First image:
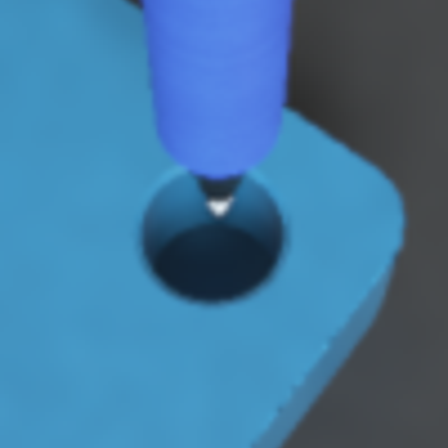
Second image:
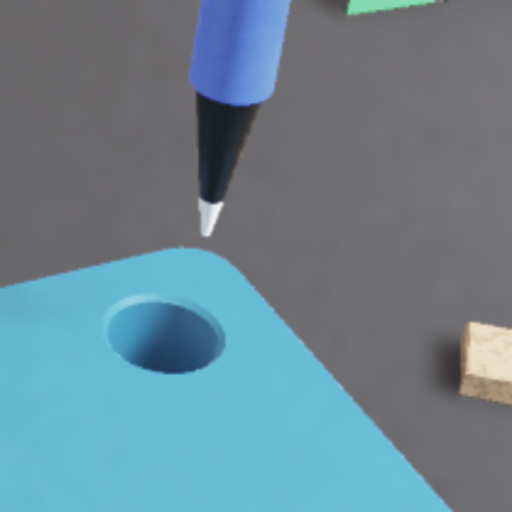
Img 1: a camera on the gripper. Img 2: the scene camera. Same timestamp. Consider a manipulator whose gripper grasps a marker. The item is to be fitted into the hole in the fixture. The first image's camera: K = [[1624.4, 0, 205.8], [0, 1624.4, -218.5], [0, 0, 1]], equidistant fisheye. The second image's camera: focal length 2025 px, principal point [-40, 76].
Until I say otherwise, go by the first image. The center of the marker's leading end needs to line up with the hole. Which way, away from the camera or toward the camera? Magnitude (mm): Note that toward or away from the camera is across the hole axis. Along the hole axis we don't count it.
Away, 3.9 mm
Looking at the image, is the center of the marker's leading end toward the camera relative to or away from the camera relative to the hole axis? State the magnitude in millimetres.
Toward, 3.9 mm
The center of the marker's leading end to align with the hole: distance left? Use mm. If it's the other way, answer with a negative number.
0.8
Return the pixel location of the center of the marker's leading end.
[219, 207]
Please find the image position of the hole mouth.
[212, 231]
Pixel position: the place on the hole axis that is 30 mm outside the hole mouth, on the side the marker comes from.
[210, 149]
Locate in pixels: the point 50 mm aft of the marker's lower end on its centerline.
[217, 24]
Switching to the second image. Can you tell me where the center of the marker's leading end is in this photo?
[205, 233]
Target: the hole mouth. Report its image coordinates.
[163, 332]
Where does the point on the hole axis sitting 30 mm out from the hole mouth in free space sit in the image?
[188, 181]
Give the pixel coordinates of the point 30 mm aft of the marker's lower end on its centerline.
[233, 71]
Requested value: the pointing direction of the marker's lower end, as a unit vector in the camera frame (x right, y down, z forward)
[-0.07, 0.84, 0.53]
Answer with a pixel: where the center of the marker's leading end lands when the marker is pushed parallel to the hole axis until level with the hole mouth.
[187, 338]
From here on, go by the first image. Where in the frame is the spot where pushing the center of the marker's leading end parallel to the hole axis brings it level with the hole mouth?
[219, 259]
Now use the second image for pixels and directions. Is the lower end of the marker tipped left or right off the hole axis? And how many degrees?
0°
